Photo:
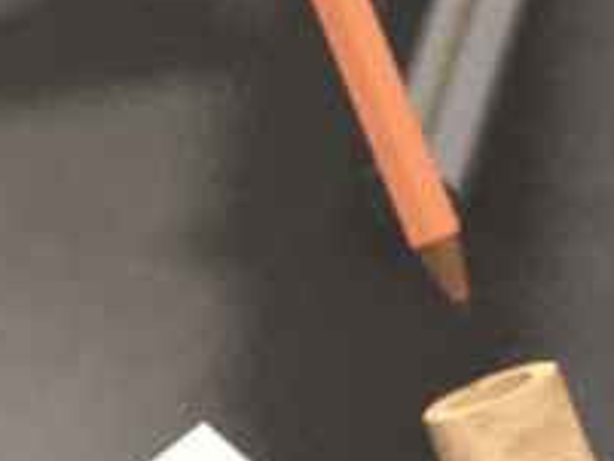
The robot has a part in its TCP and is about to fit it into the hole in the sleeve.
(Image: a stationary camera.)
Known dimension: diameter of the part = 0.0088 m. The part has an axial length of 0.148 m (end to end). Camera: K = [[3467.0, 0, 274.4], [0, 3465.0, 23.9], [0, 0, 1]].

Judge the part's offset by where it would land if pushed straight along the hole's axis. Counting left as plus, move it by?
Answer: 1.1 mm
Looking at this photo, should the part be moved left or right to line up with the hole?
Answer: It should be moved left.
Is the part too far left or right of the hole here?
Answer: right
